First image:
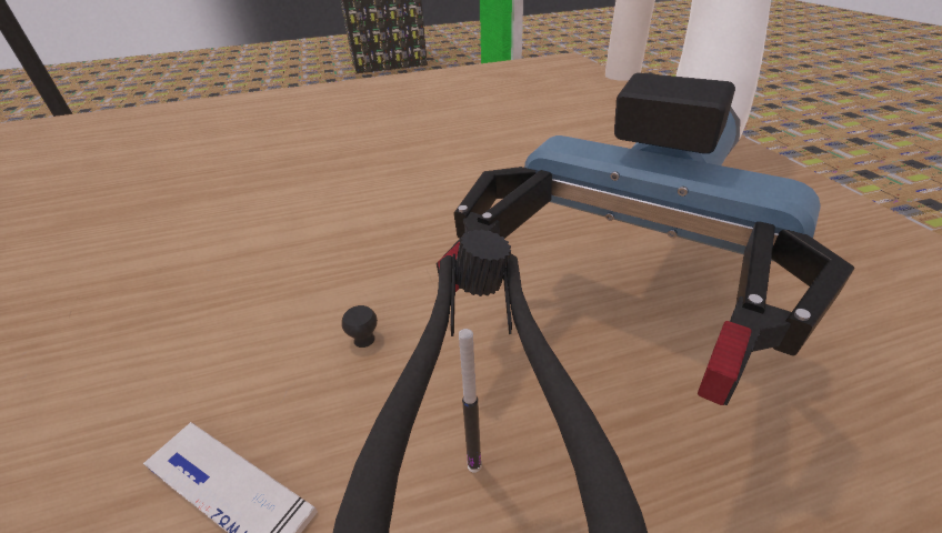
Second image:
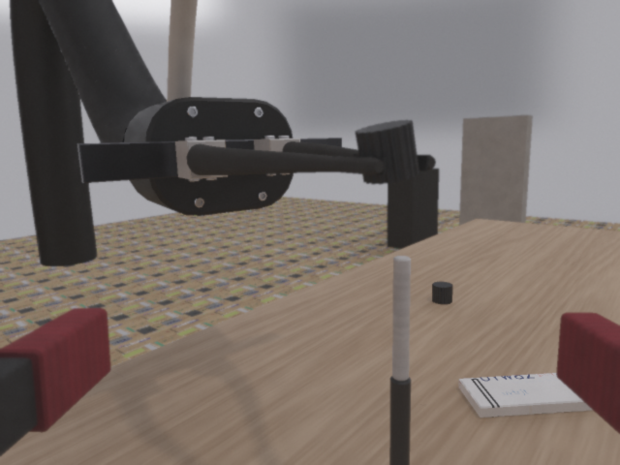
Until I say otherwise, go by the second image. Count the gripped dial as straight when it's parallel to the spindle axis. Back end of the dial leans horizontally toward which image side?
Left
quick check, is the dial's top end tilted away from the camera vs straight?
no
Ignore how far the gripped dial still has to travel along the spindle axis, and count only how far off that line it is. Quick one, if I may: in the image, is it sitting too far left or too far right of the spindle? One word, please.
left
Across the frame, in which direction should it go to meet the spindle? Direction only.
right
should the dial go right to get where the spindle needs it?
yes
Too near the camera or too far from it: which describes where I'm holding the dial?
Too near the camera.
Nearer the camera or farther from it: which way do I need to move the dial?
Farther from it.
